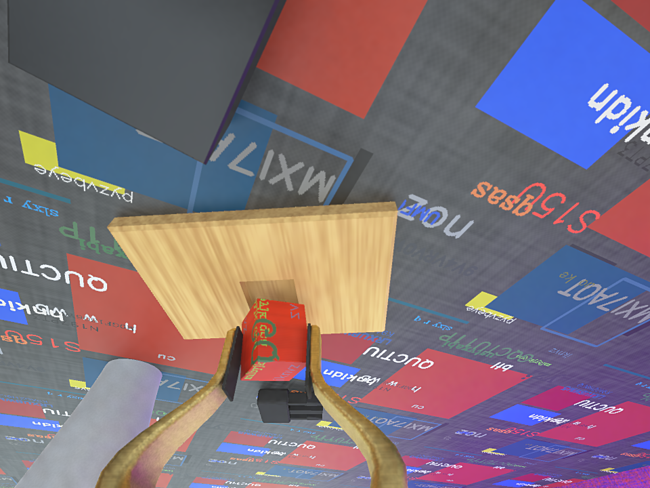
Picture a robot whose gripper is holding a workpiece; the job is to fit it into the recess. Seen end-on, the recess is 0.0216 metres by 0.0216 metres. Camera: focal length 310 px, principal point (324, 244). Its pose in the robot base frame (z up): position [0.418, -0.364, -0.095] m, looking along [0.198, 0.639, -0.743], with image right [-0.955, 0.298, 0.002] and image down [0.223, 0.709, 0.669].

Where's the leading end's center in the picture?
(272, 313)
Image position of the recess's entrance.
(271, 297)
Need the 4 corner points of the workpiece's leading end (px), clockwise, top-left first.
(257, 297), (304, 304), (285, 326), (241, 321)
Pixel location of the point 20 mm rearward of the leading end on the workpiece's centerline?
(274, 361)
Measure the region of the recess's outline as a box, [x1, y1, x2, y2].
[239, 279, 300, 314]
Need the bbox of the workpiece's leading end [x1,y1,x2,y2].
[241, 297, 304, 326]
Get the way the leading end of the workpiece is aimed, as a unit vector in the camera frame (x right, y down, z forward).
[-0.15, -0.76, 0.64]
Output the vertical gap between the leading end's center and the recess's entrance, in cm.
0.41 cm
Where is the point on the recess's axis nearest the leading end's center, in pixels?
(270, 305)
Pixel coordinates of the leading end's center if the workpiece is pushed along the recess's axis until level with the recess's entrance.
(273, 305)
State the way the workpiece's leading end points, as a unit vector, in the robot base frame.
[0.10, -0.17, -0.98]
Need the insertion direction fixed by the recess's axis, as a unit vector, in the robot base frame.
[0.00, 0.00, -1.00]
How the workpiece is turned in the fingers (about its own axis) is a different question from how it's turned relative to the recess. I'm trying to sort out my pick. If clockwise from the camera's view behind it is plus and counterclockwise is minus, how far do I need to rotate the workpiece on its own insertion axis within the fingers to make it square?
-32.1°
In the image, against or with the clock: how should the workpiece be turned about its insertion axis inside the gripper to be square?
against the clock
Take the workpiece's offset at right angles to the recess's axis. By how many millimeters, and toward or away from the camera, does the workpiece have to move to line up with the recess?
4.8 mm toward the camera.
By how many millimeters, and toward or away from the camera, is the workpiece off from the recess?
4.8 mm away from the camera.
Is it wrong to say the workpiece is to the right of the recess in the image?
No
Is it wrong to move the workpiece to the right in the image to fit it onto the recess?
Yes
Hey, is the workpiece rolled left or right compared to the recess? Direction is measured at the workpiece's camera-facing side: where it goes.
right
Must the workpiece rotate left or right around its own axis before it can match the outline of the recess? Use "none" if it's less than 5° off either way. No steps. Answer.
left
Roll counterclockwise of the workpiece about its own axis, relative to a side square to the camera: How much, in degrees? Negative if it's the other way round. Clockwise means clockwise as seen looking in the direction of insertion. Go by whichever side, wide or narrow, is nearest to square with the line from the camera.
-22.1
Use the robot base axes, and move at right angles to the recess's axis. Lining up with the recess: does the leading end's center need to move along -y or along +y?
-y
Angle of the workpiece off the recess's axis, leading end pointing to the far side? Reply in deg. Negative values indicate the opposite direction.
-6.1
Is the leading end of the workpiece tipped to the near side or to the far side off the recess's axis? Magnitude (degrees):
near side, 6.1°
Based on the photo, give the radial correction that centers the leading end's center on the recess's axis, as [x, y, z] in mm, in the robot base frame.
[-1.0, -4.9, 0.0]
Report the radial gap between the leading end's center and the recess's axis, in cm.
0.50 cm
